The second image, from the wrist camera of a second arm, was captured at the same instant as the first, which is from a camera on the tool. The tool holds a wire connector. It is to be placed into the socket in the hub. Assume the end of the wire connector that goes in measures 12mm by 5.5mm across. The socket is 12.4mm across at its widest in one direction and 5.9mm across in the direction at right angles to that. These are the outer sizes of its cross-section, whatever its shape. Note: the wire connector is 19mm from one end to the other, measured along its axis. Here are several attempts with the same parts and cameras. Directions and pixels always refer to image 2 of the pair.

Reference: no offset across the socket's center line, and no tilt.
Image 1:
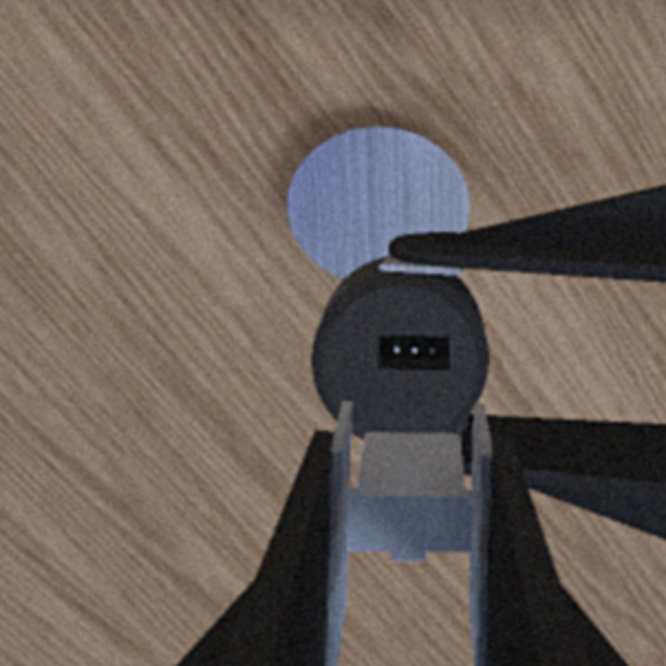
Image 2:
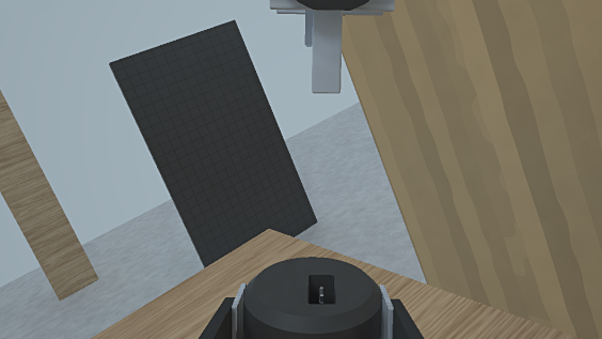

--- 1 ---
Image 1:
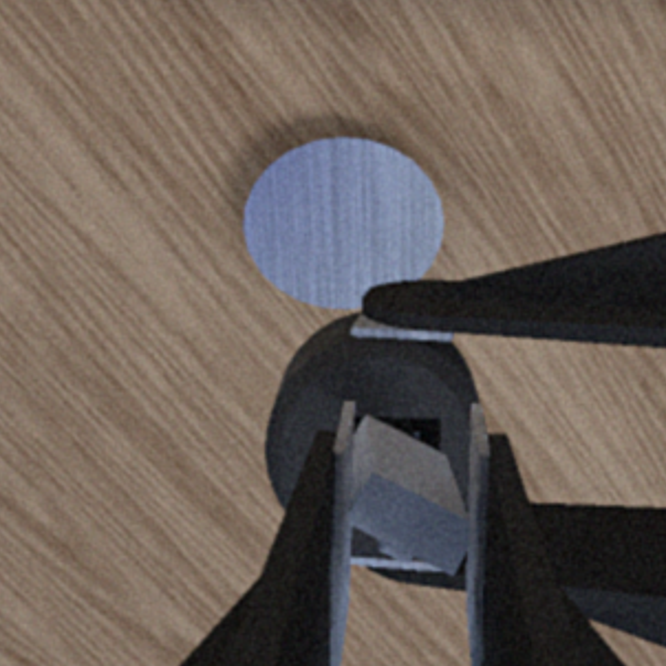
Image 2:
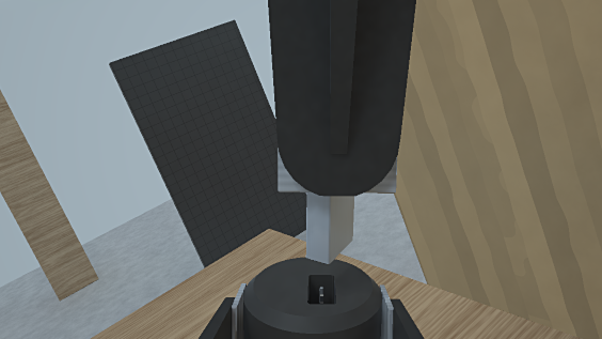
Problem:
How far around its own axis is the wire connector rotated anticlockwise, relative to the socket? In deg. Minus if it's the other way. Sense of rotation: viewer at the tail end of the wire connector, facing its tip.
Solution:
-28
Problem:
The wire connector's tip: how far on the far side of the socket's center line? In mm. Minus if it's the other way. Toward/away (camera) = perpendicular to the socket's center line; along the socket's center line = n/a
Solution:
0.0
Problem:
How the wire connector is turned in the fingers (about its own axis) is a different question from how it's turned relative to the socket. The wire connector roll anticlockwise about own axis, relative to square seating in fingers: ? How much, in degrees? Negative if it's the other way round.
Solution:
-28
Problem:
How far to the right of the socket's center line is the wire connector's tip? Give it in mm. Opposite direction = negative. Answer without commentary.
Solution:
1.6
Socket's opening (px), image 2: (321, 288)
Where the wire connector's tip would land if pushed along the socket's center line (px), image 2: (329, 289)
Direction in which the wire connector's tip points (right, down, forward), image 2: [-0.02, 0.96, 0.26]

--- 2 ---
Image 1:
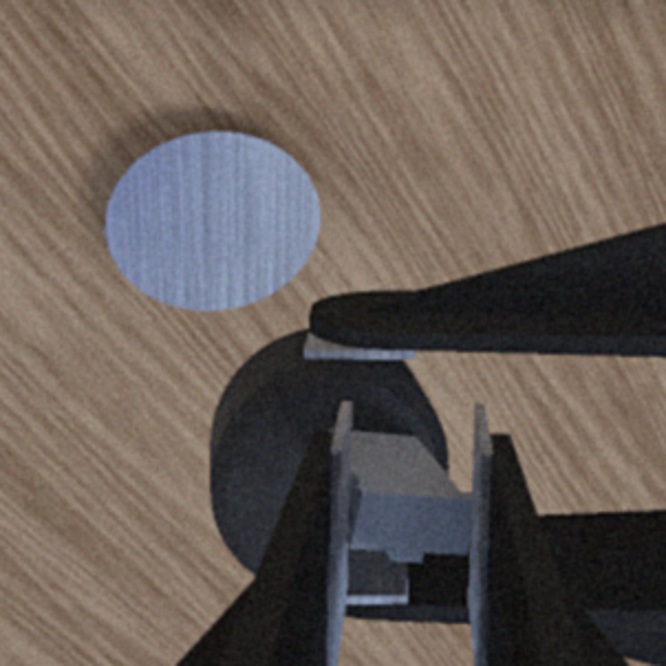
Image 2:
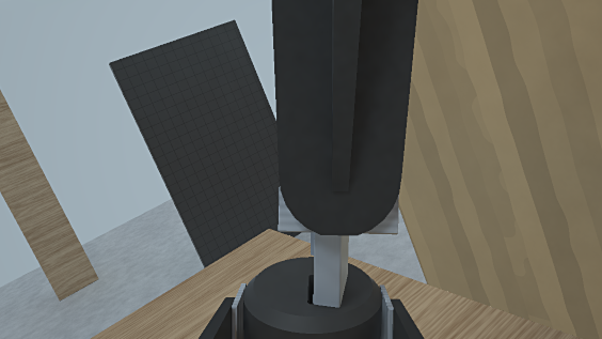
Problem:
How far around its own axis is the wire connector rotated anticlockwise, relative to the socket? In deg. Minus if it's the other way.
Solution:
-11
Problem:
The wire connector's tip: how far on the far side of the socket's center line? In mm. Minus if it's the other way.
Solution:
-1.6
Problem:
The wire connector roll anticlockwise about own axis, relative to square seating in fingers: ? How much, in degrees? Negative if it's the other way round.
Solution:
-11
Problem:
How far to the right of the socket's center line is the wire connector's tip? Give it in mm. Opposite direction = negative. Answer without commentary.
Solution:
2.0
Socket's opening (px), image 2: (321, 288)
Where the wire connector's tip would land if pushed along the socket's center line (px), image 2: (331, 292)
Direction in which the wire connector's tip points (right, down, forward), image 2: [-0.01, 0.96, 0.29]
